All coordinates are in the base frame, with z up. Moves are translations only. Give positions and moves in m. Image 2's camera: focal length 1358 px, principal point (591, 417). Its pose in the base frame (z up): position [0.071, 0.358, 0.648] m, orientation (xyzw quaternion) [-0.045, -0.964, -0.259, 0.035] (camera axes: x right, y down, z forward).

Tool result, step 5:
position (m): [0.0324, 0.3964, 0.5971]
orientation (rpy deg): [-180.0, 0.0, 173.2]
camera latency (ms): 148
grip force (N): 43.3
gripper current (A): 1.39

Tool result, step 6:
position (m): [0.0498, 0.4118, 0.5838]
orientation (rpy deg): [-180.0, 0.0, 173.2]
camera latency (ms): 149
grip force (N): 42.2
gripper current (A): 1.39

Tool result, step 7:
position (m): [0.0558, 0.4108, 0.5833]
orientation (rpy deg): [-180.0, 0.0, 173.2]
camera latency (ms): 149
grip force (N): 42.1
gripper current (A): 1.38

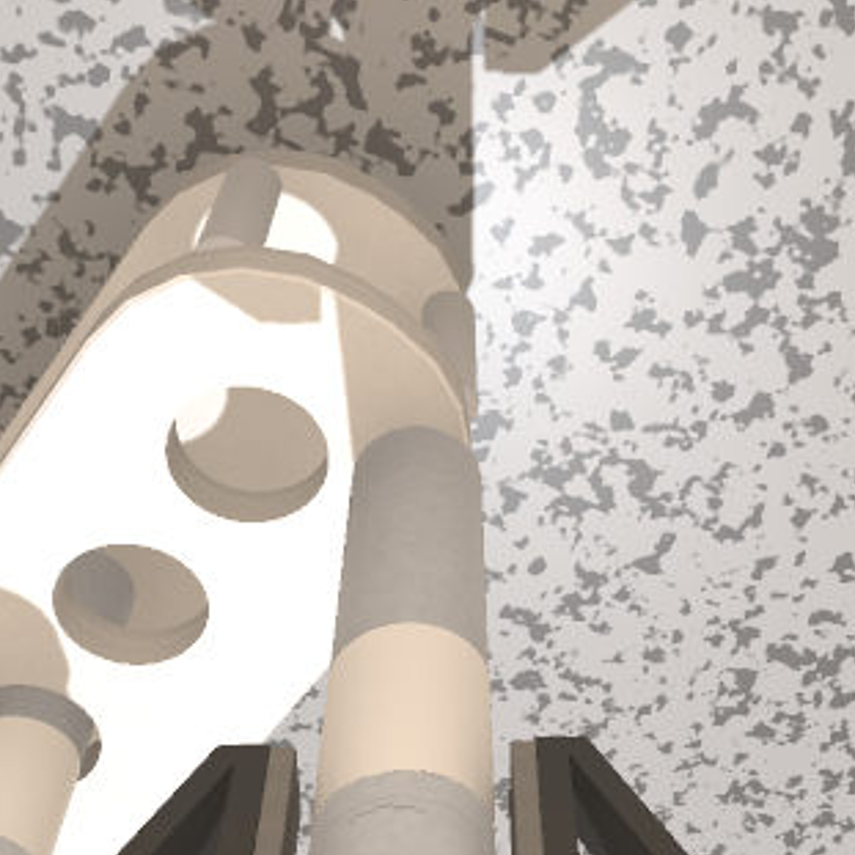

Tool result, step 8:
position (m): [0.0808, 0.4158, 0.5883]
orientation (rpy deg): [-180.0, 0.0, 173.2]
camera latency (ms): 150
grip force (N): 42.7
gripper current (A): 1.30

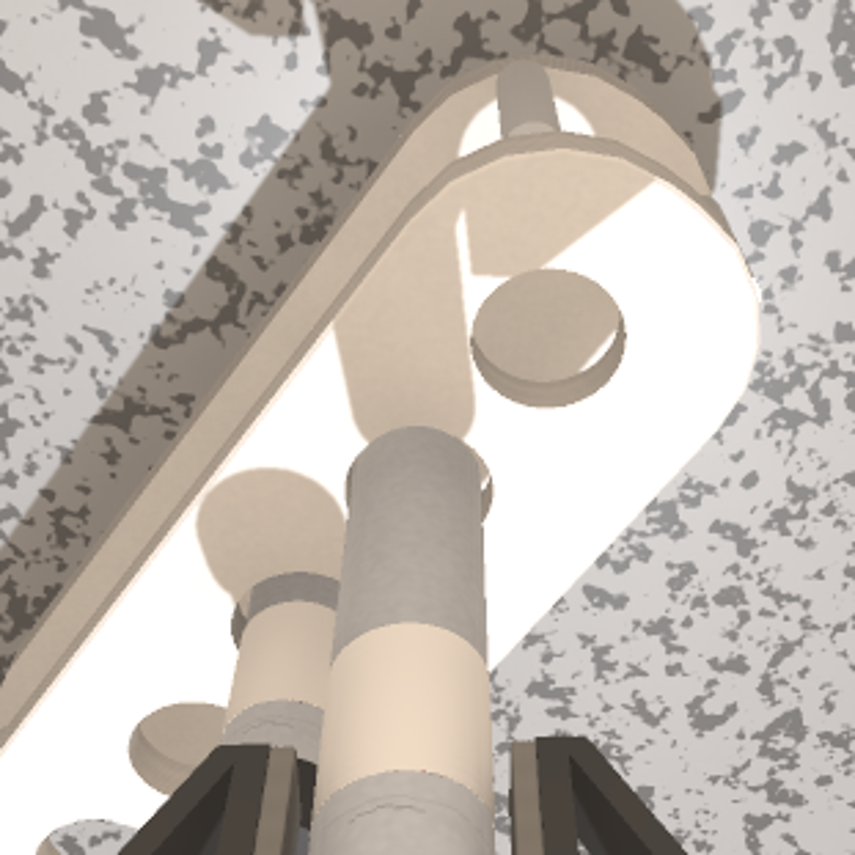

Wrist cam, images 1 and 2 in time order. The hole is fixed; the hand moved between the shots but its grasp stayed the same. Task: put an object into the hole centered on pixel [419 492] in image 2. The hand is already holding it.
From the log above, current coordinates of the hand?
[0.0808, 0.4158, 0.5883]

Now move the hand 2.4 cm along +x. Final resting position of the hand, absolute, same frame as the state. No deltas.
[0.1048, 0.4158, 0.5883]

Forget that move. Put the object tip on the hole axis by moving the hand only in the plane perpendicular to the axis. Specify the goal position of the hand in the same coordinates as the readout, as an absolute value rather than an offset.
[0.0815, 0.4214, 0.5883]

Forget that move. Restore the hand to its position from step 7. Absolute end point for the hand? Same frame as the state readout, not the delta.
[0.0558, 0.4108, 0.5833]
